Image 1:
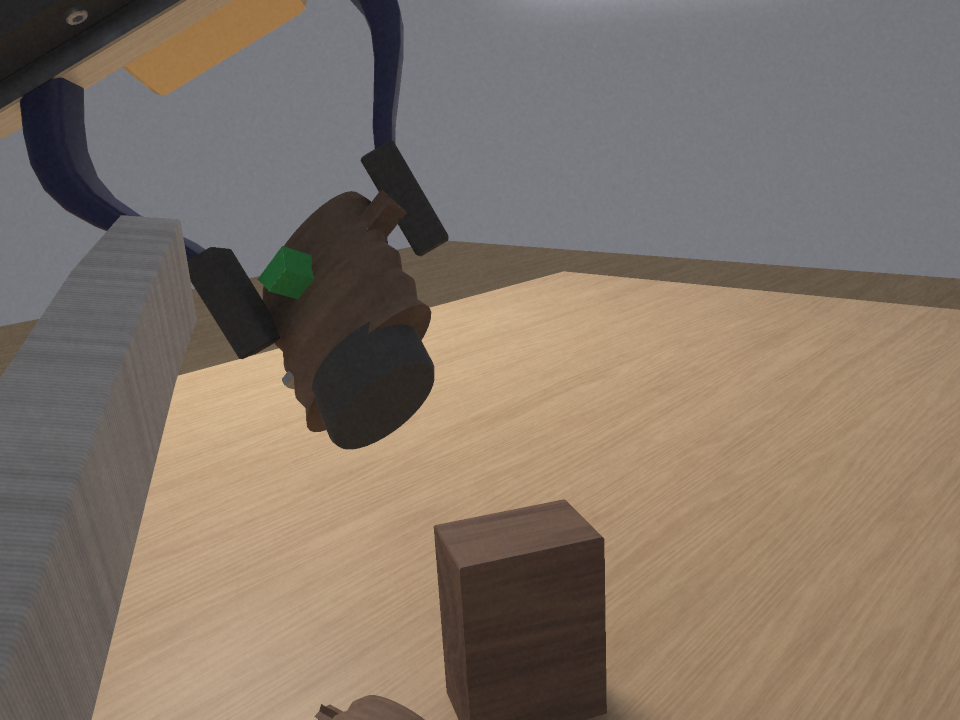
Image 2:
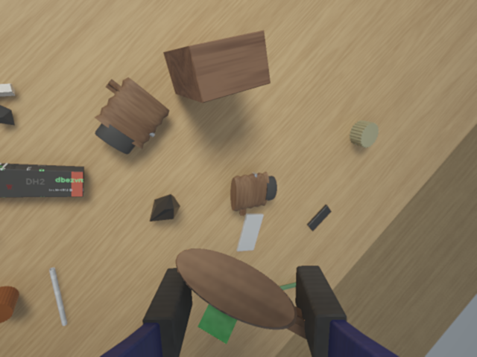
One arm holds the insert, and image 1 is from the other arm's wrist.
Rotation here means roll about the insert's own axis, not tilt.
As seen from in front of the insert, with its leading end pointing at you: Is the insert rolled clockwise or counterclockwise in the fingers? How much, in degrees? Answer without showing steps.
counterclockwise, 27 deg
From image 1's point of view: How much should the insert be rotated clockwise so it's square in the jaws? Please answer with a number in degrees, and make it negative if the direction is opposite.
+27
